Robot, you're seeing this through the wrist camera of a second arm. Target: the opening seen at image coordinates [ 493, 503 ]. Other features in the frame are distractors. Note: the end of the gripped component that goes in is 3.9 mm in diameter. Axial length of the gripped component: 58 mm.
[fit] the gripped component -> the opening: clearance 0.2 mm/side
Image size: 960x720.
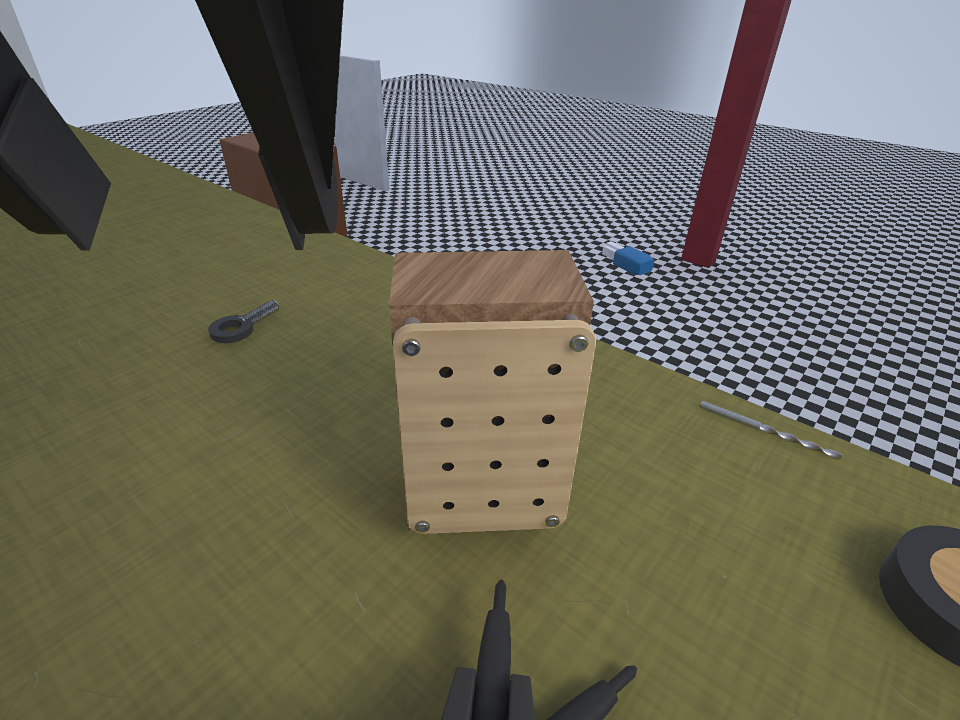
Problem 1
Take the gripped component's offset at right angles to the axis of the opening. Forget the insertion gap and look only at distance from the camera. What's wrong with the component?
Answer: Too far from the camera.

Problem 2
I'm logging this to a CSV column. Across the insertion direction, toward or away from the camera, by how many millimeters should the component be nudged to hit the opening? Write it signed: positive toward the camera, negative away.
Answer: 10

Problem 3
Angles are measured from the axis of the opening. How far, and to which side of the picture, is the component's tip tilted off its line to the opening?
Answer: 10° to the right

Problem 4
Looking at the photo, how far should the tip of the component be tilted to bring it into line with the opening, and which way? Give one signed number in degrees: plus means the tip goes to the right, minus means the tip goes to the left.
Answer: -10°
